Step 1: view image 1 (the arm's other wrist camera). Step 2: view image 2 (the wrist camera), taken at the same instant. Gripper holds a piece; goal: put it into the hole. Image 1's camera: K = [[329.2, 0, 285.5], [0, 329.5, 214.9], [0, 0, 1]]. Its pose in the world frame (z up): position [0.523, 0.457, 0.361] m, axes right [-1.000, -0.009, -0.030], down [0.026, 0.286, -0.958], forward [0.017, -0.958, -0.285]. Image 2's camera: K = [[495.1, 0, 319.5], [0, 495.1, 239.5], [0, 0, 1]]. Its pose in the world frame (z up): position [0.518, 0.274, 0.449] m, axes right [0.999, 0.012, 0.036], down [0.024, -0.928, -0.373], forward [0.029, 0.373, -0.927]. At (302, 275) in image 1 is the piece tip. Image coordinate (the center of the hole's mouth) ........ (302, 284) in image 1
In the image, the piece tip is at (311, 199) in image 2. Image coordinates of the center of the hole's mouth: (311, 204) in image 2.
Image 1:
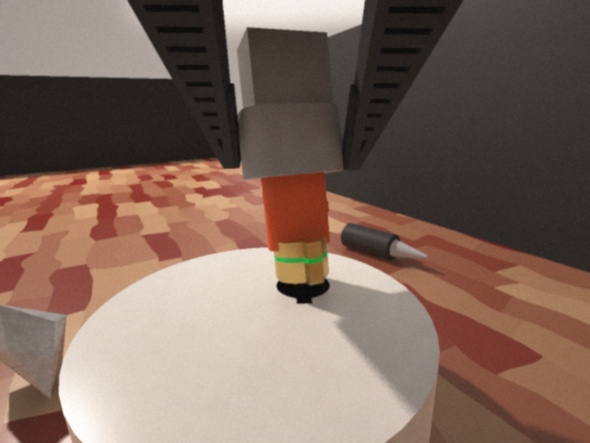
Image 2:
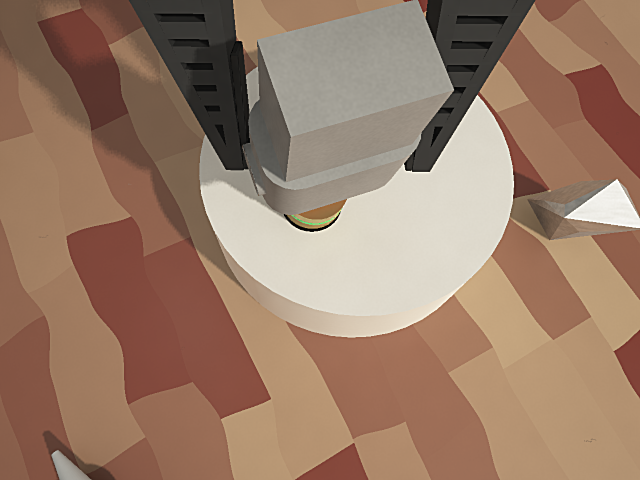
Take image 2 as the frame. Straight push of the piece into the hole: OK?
No. Swing the piece's rear end 4° left and 12° to the far side, pivoting on its leading end. Twist it 21° clockwise, as seen from its rear end. Then guide it straight in.
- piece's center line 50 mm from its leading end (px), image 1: (289, 139)
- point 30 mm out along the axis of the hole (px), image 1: (301, 207)
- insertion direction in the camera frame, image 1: [0.03, 0.96, 0.29]
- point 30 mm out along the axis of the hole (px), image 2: (313, 156)
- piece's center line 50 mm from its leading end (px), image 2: (330, 143)
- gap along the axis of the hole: 3.6 mm
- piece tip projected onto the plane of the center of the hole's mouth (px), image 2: (311, 204)
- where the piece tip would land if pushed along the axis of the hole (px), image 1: (302, 284)
